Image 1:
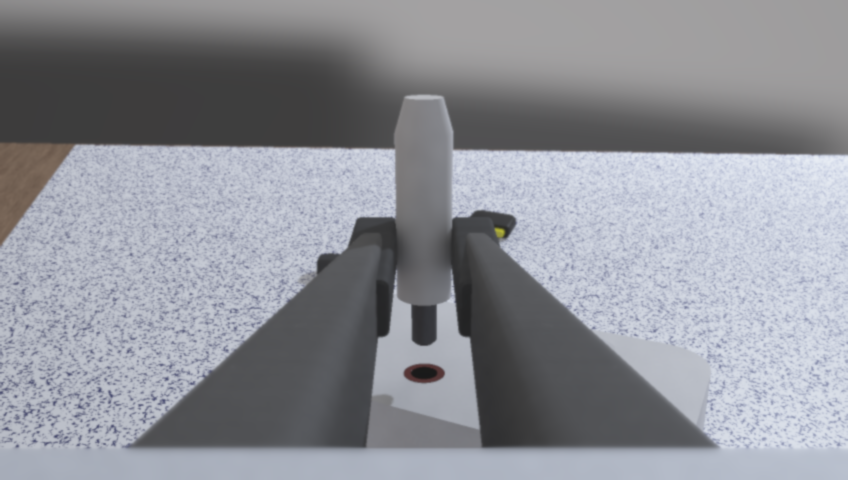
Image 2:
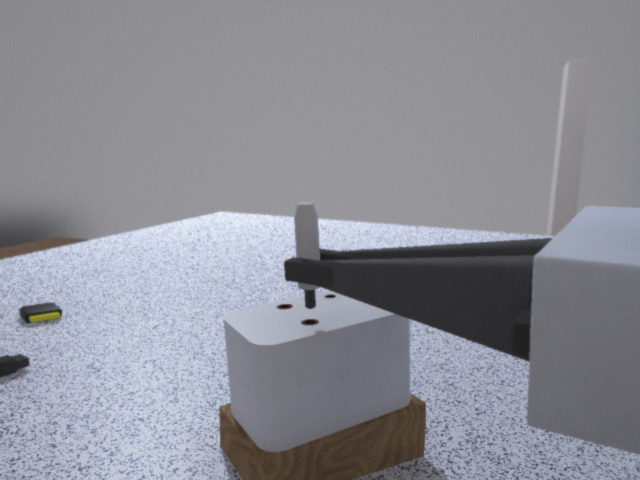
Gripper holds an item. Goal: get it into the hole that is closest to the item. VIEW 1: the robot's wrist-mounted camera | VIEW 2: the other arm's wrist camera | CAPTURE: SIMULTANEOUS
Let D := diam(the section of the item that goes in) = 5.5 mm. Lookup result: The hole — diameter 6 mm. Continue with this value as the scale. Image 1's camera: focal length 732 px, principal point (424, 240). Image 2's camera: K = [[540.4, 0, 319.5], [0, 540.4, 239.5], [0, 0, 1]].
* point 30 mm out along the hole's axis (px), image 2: (307, 264)
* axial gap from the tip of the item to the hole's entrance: 7.9 mm
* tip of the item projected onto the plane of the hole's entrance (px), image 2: (311, 322)
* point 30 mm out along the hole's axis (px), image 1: (424, 243)
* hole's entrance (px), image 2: (309, 322)
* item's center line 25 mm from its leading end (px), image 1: (424, 231)
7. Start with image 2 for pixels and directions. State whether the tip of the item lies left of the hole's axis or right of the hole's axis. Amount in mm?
0.7 mm right
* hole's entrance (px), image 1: (424, 373)
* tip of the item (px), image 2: (310, 307)
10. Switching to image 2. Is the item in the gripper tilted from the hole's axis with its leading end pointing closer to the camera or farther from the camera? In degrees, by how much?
0°
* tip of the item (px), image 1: (424, 342)
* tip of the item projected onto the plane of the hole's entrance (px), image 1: (424, 375)
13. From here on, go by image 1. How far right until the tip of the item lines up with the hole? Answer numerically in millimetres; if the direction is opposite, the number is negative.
0.0
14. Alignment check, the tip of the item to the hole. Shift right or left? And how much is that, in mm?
0.0 mm
